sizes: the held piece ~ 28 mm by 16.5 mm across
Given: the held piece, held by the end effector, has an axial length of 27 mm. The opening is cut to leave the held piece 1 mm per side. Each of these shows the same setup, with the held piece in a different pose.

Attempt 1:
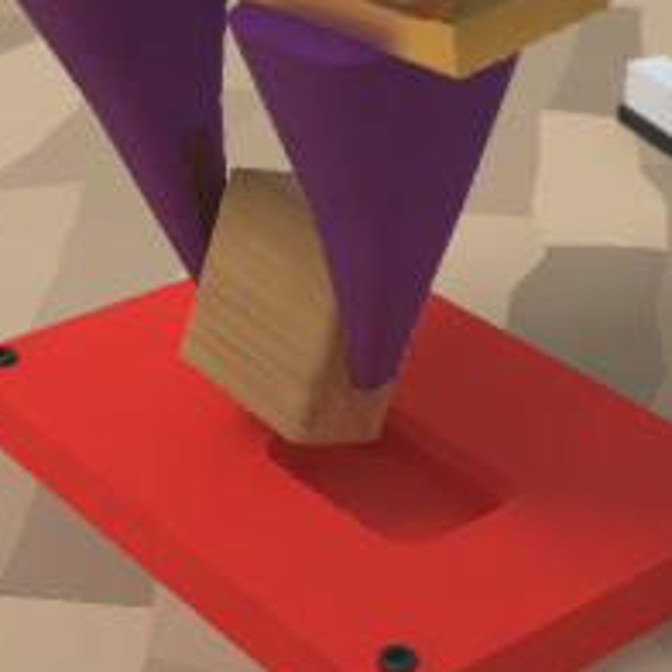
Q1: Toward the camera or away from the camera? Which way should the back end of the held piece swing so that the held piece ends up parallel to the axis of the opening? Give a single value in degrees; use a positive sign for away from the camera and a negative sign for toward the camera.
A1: -9

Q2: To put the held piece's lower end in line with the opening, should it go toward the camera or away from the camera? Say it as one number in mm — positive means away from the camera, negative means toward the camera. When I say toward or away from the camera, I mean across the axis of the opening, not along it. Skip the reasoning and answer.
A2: -7.1

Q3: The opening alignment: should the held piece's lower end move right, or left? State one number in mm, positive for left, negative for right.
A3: -15.0

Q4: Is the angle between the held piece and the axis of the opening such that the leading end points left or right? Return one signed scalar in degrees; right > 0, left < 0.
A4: -19

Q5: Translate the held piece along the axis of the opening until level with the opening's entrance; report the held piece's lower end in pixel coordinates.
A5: (280, 446)

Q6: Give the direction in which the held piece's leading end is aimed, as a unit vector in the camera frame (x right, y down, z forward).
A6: [-0.31, 0.85, 0.43]

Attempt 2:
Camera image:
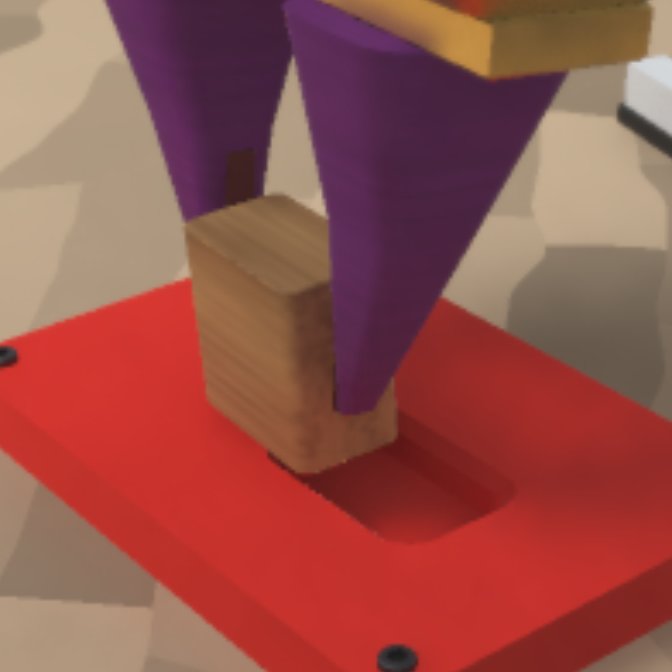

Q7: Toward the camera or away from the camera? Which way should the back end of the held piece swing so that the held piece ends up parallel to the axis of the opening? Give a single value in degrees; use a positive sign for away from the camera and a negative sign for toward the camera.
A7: 0

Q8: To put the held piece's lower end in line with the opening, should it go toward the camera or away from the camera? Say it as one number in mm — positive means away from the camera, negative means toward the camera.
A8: -9.9

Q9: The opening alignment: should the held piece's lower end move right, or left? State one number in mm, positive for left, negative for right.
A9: -12.1

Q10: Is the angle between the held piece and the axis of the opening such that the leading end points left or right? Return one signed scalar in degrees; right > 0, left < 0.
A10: 3

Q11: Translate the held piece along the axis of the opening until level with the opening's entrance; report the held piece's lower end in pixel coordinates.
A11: (301, 434)

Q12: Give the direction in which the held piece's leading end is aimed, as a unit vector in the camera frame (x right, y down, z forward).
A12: [0.05, 0.80, 0.60]

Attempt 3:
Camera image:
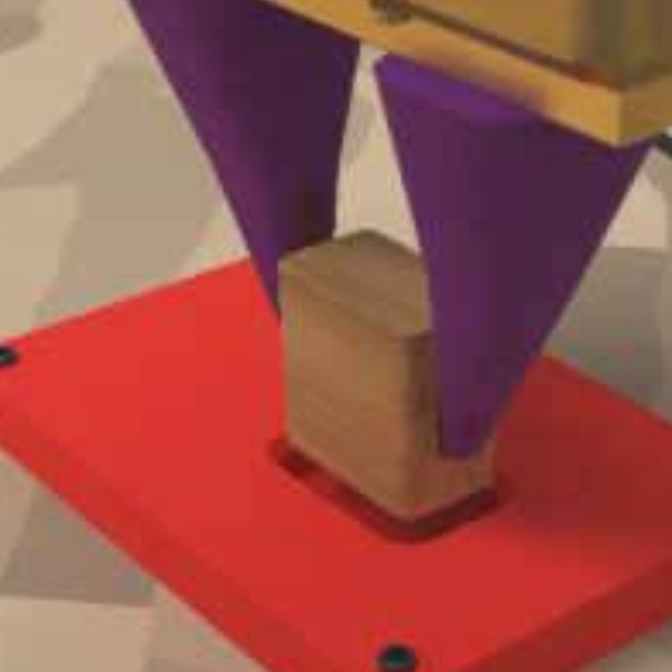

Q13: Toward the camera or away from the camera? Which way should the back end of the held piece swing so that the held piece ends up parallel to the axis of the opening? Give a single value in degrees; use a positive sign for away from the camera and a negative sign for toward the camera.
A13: 0

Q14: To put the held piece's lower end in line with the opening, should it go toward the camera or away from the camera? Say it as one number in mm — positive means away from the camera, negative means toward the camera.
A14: 0.0

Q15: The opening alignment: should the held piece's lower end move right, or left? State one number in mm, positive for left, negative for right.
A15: 0.0

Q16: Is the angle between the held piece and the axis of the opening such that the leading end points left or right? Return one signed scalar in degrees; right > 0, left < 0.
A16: 0

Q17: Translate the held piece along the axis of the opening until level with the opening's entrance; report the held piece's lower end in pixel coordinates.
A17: (389, 469)

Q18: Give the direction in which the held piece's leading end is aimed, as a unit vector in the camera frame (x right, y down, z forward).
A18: [0.01, 0.80, 0.60]

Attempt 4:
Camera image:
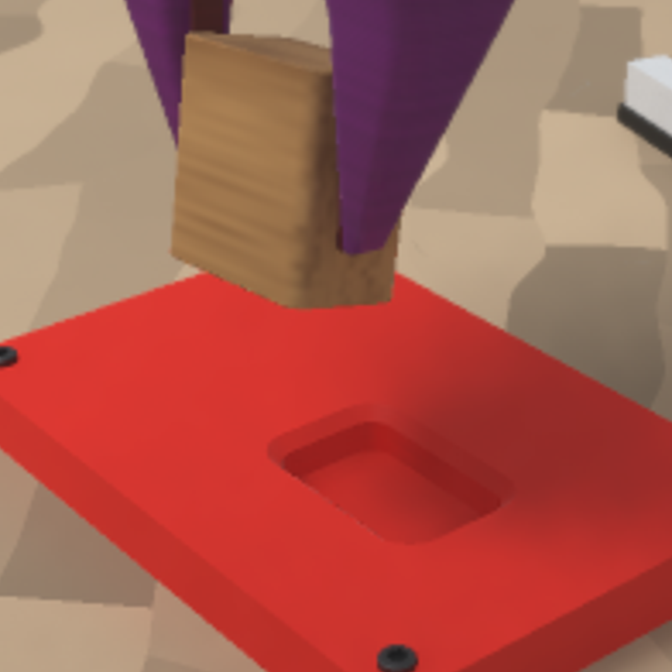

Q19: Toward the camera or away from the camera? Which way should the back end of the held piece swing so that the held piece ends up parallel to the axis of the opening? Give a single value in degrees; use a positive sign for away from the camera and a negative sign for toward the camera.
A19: -13

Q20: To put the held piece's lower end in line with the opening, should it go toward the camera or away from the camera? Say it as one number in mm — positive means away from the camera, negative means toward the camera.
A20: 3.6

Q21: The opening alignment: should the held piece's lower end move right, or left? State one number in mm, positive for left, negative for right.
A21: -13.6

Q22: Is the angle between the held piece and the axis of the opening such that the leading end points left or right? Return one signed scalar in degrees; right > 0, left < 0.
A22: -8

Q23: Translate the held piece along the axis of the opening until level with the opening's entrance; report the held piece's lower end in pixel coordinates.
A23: (290, 486)

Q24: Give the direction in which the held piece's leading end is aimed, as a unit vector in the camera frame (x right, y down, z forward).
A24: [-0.12, 0.91, 0.39]
